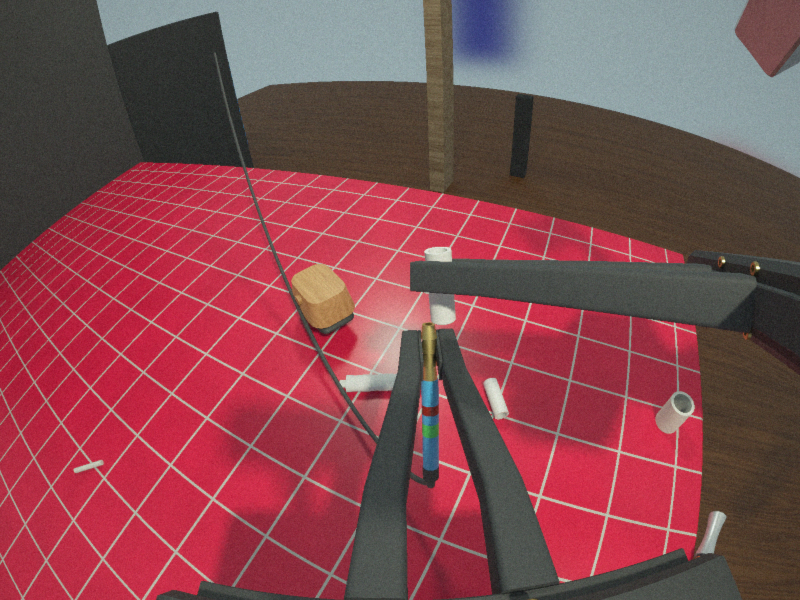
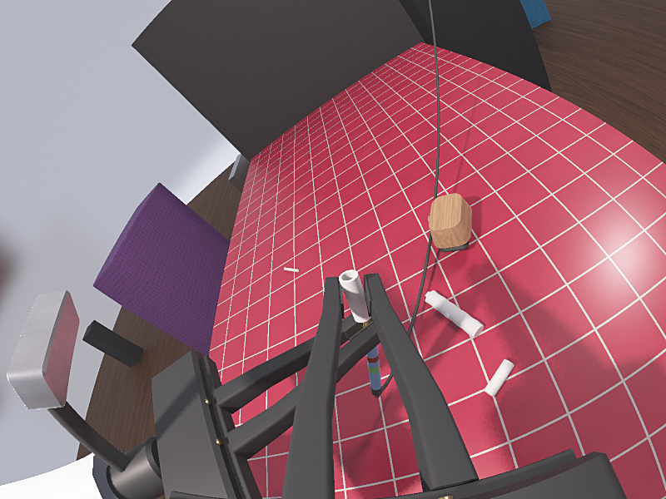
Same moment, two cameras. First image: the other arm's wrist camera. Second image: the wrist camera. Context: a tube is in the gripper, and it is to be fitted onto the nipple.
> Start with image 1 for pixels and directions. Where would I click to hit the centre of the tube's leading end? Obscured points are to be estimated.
[443, 319]

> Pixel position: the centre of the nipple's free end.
[428, 324]

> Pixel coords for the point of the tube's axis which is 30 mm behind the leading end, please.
[437, 251]

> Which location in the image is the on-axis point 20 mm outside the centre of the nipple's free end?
[427, 279]

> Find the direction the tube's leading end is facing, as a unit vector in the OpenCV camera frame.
[0.12, 0.91, 0.39]

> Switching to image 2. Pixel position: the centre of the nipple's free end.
[366, 311]

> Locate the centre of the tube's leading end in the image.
[363, 316]

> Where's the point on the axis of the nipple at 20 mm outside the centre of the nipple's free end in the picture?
[363, 285]

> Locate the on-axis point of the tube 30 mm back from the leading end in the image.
[348, 276]

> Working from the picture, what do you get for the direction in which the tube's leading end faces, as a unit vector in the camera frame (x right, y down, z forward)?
[0.32, 0.81, 0.49]

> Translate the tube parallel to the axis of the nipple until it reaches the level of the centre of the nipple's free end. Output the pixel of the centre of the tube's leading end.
[363, 320]

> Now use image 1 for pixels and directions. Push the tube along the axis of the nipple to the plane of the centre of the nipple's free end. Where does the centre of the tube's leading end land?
[443, 327]

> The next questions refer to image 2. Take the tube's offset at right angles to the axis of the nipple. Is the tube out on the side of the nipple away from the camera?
No

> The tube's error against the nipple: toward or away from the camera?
Toward

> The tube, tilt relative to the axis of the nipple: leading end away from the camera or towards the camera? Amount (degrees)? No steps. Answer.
0°

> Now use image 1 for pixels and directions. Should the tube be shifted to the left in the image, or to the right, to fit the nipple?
It should be shifted to the left.
